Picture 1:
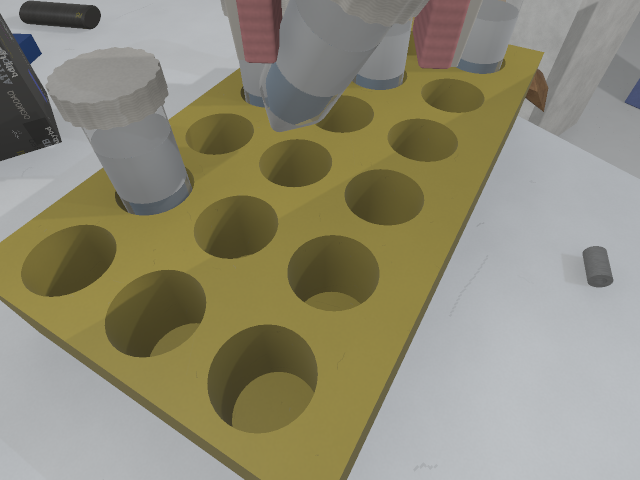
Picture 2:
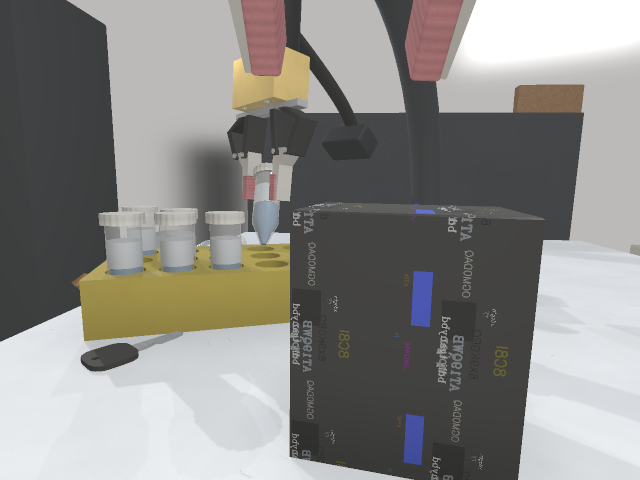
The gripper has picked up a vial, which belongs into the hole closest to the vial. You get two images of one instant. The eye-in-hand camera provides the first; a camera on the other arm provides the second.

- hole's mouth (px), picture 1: (295,161)
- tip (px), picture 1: (278,124)
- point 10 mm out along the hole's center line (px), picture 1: (294,139)
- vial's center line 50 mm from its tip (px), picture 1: (333,23)
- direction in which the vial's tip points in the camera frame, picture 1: [-0.36, 0.23, 0.90]
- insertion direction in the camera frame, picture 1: [0.01, 0.63, 0.78]
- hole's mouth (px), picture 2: (265,255)
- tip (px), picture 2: (263,244)
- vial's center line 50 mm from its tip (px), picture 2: (267,194)
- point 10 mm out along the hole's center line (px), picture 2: (265,244)
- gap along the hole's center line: 11.2 mm
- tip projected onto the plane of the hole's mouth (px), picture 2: (263,257)
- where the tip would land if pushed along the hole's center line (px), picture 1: (280,150)
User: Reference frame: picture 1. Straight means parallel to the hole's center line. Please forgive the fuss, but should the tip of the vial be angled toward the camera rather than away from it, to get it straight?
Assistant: Yes
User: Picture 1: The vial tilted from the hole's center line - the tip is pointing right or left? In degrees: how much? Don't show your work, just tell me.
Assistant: left, 19 degrees
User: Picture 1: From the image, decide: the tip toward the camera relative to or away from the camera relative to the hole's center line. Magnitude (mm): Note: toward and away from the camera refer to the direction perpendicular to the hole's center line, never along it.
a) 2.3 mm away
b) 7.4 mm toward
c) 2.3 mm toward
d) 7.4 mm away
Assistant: d
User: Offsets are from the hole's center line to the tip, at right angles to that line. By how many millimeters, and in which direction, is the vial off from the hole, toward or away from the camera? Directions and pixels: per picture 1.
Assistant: 7.4 mm away from the camera
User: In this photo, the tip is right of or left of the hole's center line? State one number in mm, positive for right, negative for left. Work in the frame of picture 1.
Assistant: -5.1
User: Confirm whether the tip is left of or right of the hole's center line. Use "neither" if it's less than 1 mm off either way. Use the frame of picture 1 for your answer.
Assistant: left
